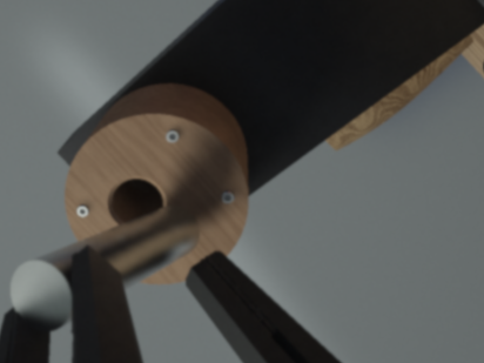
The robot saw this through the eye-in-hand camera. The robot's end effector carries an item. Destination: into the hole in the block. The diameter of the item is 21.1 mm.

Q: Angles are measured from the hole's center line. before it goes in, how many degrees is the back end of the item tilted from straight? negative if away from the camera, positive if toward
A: +6°

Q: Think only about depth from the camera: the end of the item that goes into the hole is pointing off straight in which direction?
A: Away from the camera

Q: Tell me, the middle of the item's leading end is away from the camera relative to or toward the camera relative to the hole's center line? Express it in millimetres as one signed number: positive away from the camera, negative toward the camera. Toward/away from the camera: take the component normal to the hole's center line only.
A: +4

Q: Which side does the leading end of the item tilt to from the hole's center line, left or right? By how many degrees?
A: 20° right

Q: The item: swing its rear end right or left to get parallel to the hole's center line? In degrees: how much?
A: 20° right
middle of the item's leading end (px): (174, 231)
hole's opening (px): (136, 204)
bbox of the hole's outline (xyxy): [111, 179, 162, 228]
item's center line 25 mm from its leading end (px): (147, 244)
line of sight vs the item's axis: 26°
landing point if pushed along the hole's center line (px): (176, 223)
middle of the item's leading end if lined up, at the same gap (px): (134, 211)
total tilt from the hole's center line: 21°
